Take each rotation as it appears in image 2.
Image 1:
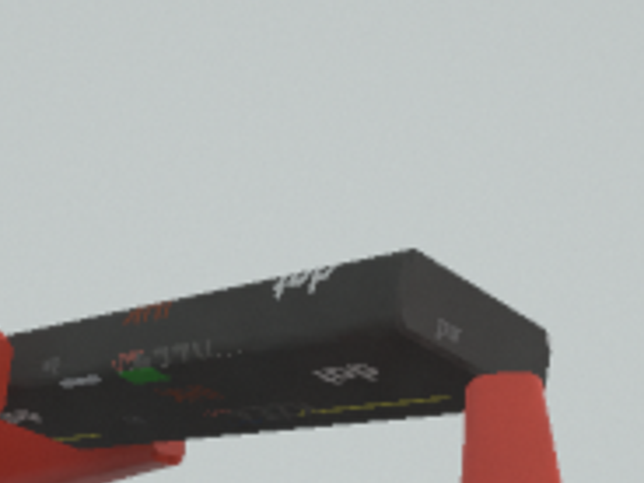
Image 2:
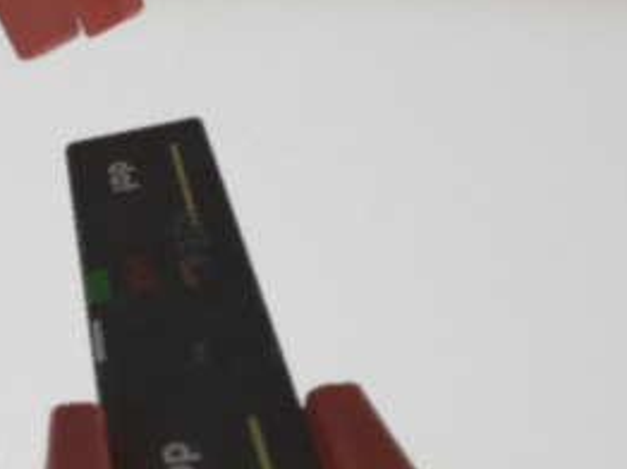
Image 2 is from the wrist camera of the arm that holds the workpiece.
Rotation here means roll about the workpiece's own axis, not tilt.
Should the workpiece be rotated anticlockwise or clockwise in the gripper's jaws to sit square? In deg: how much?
clockwise, 7 degrees
